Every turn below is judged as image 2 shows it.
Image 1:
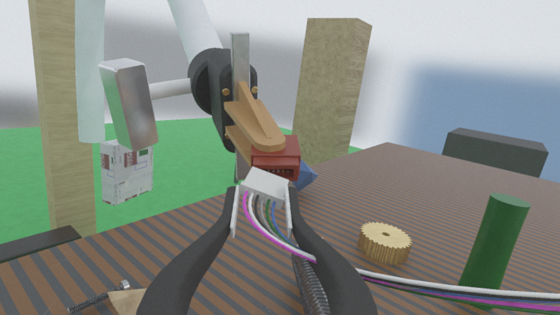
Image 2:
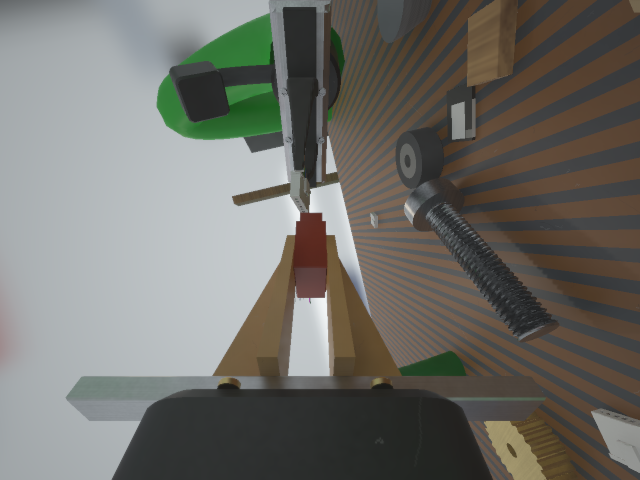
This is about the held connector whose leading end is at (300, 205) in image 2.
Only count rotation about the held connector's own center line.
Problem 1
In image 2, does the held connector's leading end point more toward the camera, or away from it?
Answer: Toward
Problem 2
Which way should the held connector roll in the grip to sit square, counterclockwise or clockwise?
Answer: Clockwise
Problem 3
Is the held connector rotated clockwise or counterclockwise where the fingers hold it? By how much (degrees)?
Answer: 14 degrees counterclockwise
